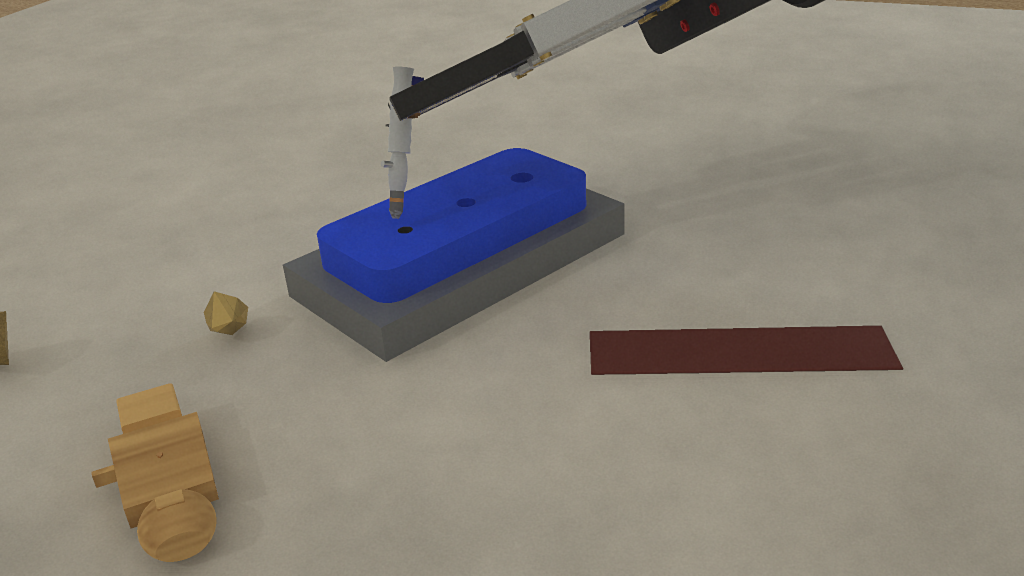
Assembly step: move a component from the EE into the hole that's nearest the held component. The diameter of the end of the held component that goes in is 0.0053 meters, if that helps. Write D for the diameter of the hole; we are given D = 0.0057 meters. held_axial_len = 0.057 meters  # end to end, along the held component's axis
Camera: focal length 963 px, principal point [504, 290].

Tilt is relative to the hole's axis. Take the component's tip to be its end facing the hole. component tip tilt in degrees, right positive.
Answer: -10

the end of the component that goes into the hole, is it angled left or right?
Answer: left

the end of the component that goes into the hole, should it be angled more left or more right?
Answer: right

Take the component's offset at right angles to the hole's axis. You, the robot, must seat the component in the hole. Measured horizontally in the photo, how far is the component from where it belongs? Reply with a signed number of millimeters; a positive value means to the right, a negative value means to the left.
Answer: -3.0 mm

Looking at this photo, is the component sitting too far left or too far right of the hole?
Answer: It's sitting too far left.

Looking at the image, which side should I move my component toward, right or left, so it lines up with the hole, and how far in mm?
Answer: Right, 3.0 mm

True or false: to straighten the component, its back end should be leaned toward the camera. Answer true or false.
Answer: true

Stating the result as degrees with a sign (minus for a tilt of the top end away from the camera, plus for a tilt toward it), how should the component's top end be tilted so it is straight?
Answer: +26°
